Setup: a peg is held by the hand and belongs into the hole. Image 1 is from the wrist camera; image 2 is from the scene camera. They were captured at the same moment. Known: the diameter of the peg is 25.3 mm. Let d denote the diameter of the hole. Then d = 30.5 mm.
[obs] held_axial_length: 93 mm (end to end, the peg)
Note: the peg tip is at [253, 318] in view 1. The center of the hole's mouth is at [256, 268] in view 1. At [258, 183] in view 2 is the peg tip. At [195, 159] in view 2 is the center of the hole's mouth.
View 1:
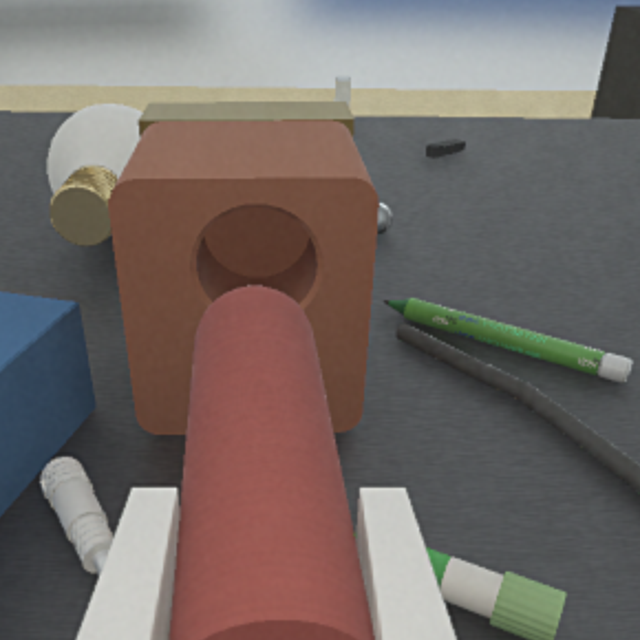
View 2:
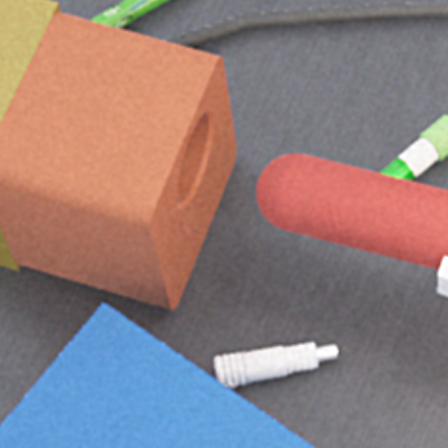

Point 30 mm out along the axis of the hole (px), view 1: [256, 325]
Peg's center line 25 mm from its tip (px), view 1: [256, 377]
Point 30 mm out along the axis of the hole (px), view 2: [282, 184]
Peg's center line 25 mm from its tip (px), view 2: [332, 201]
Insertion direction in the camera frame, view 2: [-0.95, -0.26, 0.16]
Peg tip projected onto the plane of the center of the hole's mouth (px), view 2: [195, 164]
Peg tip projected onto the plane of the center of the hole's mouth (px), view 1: [253, 277]

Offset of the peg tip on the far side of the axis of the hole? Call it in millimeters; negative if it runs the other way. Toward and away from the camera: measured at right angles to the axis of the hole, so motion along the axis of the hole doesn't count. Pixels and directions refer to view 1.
2.5

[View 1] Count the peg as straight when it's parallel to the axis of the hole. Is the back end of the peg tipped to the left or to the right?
right

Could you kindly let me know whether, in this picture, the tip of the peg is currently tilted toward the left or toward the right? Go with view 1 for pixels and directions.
The tip is tilted toward the left.

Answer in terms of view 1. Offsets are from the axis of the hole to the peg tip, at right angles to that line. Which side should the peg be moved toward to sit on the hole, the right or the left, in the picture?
right

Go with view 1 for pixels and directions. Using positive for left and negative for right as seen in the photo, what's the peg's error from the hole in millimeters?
+0.8 mm

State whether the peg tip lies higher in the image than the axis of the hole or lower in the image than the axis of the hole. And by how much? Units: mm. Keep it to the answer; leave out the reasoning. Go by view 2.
1.8 mm lower
